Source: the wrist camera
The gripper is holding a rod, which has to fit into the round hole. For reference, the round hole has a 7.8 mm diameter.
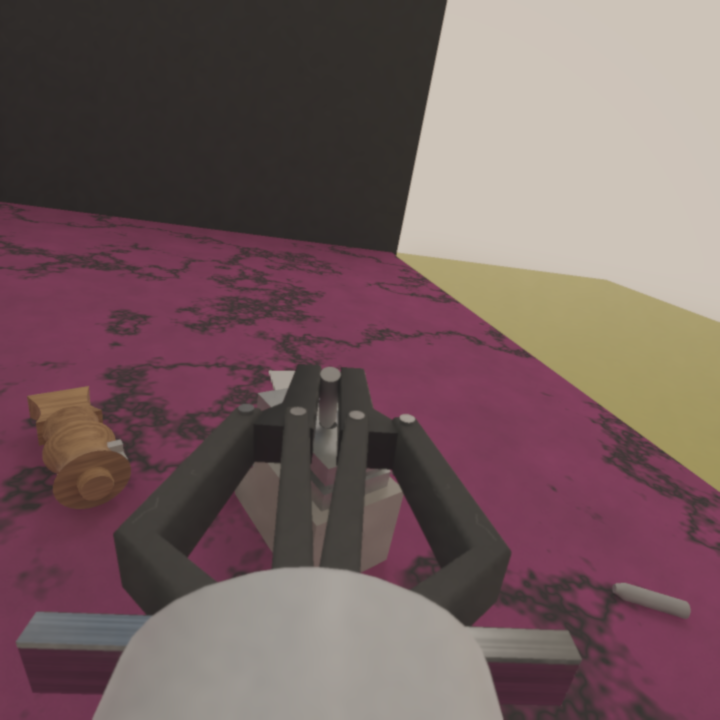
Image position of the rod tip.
(326, 424)
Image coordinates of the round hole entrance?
(328, 423)
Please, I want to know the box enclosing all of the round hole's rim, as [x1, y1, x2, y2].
[318, 418, 337, 429]
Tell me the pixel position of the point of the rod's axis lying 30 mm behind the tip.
(330, 375)
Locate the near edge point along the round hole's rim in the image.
(327, 428)
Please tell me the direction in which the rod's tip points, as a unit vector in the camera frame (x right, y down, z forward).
[-0.10, 0.70, 0.70]
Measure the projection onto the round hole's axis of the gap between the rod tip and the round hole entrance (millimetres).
0.8 mm
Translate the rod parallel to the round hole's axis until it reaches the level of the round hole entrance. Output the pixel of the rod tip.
(326, 426)
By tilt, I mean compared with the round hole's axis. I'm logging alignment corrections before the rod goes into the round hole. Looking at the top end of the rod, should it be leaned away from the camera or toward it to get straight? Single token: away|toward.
away
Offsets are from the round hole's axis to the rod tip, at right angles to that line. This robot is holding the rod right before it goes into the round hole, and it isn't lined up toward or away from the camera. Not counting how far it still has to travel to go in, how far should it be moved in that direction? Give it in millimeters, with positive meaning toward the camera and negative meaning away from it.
-1.9 mm
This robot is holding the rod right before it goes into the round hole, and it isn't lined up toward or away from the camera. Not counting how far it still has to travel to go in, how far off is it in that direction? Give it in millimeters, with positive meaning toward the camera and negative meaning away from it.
+1.9 mm
